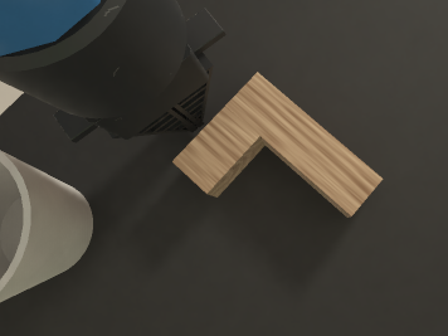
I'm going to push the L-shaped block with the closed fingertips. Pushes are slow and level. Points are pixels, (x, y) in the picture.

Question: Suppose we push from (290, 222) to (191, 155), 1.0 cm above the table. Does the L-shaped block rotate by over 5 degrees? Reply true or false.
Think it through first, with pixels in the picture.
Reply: In the picture, it goes mostly left.
The center of mass is at (277, 148).
The push's line passes below the center of mass.
Pushing left, below the center of mass, turns it clockwise.
Answer: true
